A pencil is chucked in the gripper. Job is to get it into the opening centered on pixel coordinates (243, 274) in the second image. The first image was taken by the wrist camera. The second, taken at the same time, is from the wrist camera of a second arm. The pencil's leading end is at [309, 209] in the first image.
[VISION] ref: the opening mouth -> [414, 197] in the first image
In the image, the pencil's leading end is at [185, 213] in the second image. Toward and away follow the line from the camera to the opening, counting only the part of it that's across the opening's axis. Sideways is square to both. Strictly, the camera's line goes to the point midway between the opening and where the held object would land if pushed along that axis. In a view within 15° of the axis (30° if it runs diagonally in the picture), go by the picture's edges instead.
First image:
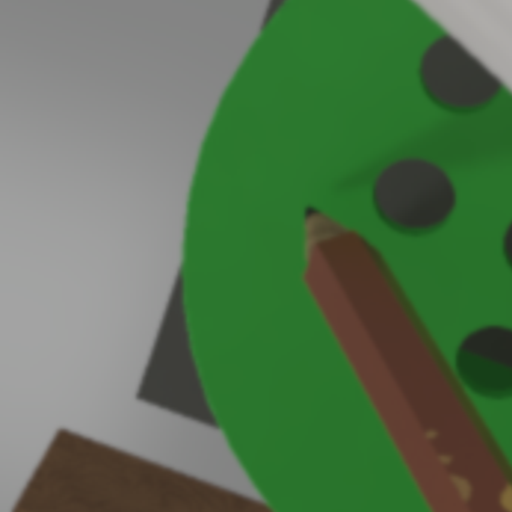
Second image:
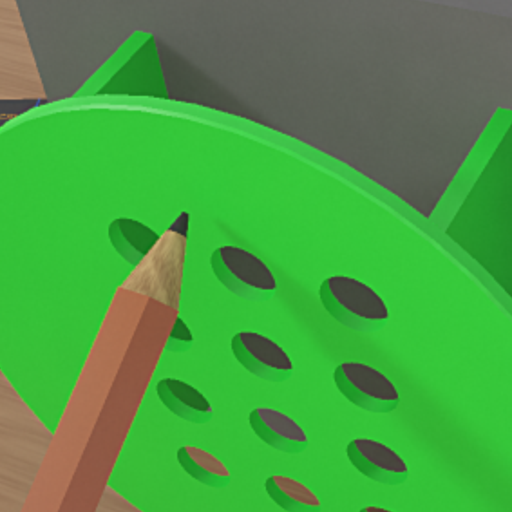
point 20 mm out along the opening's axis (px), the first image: [393, 262]
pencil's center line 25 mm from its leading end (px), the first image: [376, 325]
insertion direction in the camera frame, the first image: [0.13, -0.39, 0.91]
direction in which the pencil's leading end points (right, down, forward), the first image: [-0.32, -0.53, 0.78]
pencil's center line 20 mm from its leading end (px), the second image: [124, 356]
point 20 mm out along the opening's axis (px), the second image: [165, 379]
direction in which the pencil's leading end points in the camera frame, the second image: [0.35, -0.91, 0.22]
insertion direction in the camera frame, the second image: [0.41, -0.66, 0.63]
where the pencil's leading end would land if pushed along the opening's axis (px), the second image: [193, 203]
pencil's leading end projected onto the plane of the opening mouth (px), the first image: [311, 203]
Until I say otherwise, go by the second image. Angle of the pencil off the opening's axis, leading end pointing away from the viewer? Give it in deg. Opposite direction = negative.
-24
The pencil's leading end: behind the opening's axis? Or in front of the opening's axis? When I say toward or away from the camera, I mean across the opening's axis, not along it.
in front
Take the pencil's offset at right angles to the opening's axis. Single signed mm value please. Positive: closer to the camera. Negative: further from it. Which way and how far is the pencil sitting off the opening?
6.0
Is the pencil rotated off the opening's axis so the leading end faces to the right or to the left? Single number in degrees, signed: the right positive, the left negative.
-15
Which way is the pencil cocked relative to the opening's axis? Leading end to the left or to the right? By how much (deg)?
15 degrees left
